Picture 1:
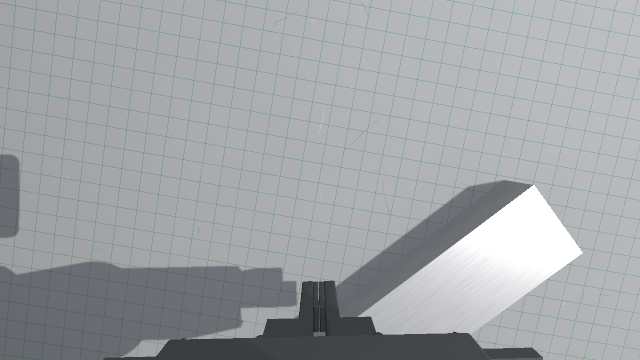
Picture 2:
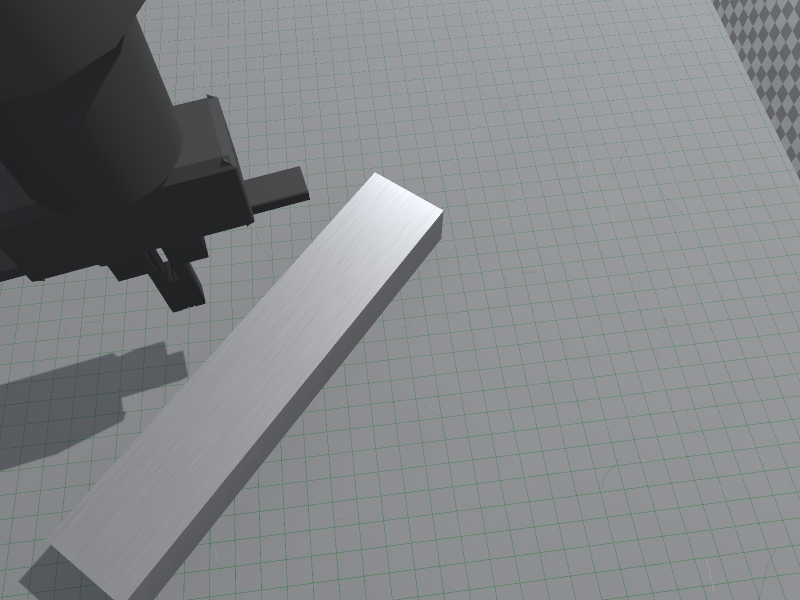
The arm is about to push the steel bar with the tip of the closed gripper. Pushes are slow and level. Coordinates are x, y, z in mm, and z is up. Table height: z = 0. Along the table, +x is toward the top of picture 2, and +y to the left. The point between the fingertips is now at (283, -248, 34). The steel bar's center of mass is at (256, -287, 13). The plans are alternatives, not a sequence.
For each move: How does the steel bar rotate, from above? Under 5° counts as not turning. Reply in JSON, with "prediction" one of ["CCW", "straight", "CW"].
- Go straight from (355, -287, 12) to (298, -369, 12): {"prediction": "CW"}
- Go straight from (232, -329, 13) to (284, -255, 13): {"prediction": "CCW"}
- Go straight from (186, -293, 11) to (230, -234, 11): {"prediction": "CW"}
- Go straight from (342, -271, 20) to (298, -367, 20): {"prediction": "CW"}
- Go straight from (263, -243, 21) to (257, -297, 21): {"prediction": "straight"}
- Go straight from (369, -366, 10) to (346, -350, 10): {"prediction": "straight"}
